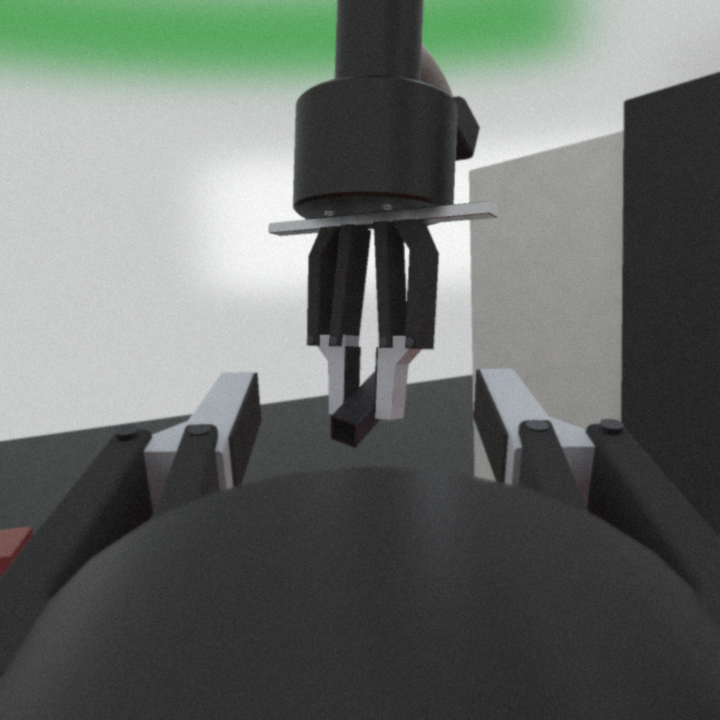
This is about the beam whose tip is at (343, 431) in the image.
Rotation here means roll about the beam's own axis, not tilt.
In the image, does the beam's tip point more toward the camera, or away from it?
Toward
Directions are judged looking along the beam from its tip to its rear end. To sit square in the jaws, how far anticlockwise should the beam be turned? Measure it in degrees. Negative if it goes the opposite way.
+16
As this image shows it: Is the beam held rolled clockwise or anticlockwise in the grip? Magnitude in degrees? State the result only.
Clockwise, 16°
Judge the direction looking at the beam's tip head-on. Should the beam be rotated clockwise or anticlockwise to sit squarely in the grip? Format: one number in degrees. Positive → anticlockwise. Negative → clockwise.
+16
